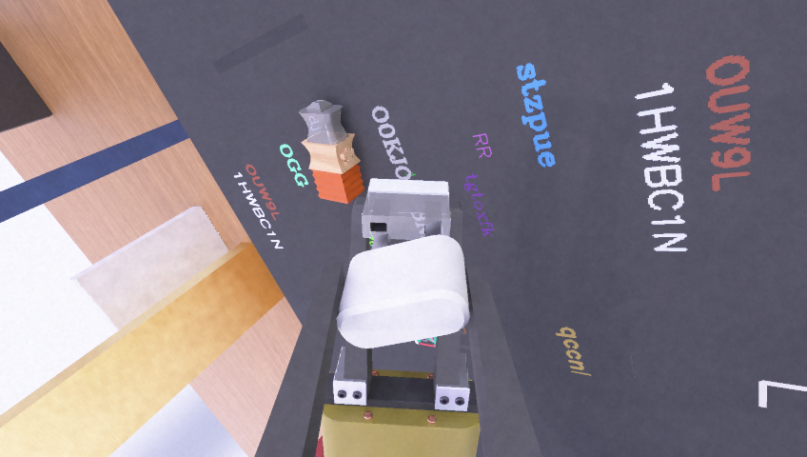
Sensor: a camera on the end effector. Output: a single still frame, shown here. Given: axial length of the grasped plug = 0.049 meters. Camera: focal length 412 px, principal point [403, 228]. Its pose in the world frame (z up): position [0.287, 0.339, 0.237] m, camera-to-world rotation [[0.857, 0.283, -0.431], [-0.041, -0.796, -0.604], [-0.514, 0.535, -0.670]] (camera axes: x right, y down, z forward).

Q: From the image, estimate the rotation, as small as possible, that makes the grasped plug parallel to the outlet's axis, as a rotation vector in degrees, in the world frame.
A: [0, 0, 0]
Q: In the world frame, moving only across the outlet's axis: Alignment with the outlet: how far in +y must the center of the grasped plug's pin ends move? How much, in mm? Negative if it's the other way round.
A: 2
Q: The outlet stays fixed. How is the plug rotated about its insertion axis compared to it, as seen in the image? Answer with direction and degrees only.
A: counterclockwise 20 degrees
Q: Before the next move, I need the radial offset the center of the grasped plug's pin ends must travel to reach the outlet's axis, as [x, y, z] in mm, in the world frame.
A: [-0.9, 1.7, 0.4]
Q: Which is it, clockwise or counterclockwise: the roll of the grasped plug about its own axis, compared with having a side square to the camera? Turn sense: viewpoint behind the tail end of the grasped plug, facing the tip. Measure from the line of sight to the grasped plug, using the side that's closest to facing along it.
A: Counterclockwise
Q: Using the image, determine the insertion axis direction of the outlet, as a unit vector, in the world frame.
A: [-0.47, -0.04, -0.88]
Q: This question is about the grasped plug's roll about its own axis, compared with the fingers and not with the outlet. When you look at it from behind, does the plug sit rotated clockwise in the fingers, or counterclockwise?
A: counterclockwise
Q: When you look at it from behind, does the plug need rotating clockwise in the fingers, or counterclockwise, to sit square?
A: clockwise
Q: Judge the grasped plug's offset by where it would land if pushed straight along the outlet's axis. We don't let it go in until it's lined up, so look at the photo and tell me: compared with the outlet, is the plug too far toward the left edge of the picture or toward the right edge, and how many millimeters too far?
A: Toward the right edge, 1 mm
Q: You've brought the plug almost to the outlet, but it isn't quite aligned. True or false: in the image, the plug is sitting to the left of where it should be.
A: False
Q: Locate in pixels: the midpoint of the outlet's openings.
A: [405, 228]
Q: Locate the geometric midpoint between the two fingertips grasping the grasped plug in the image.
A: [404, 273]
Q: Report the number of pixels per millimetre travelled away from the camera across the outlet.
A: 2.0
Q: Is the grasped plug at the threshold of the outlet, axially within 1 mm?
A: Yes
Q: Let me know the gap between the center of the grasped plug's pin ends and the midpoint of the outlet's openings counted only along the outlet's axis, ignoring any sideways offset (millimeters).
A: 0
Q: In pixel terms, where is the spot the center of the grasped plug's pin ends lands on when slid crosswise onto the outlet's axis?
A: [405, 228]
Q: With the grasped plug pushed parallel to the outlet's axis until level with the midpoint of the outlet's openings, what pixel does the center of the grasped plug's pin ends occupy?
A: [408, 232]
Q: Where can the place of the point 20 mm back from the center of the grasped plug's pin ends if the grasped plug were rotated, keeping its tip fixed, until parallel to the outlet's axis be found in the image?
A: [405, 264]
